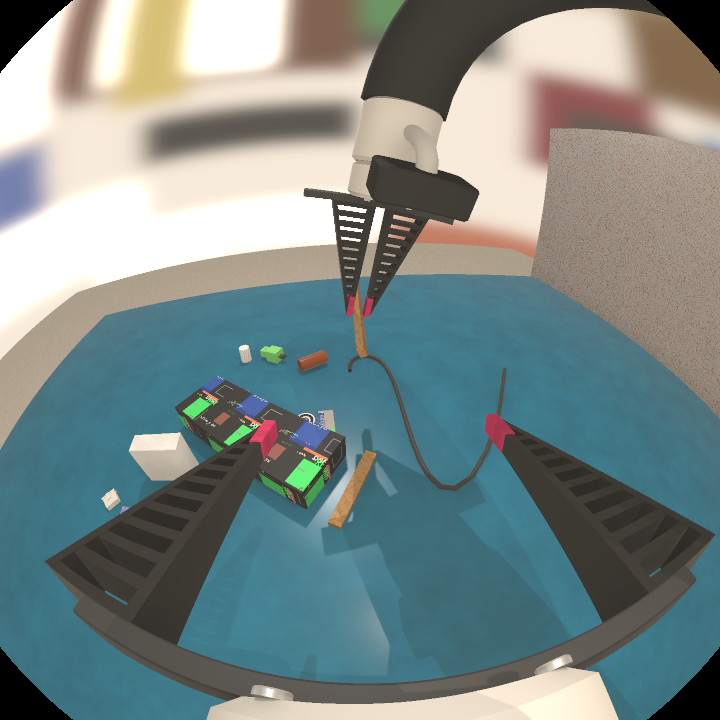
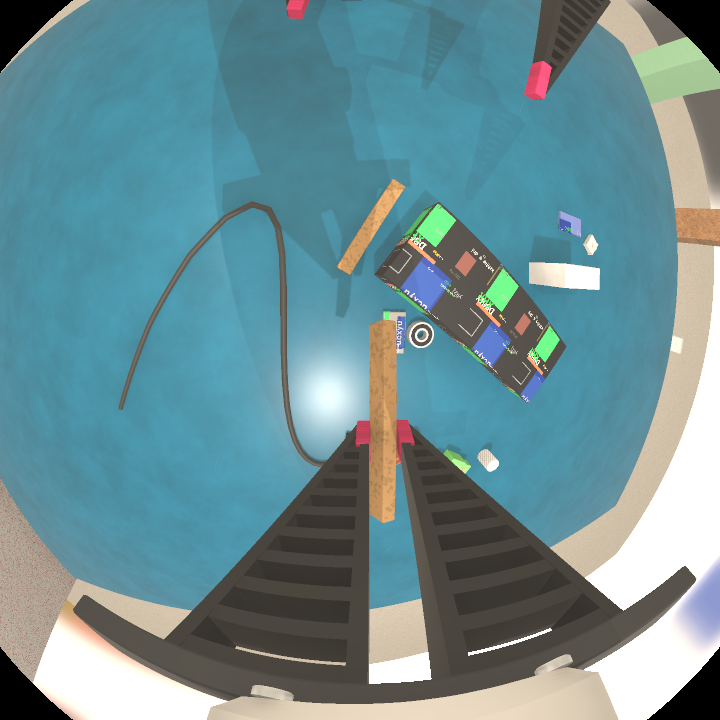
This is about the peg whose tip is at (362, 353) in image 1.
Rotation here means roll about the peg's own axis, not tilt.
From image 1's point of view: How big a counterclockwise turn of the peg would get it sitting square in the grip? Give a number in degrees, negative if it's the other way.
-31
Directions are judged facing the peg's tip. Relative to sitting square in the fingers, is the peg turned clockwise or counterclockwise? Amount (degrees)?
31° counterclockwise
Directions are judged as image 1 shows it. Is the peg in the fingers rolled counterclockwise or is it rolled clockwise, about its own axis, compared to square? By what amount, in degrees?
31° counterclockwise
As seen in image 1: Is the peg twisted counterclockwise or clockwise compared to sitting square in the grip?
counterclockwise
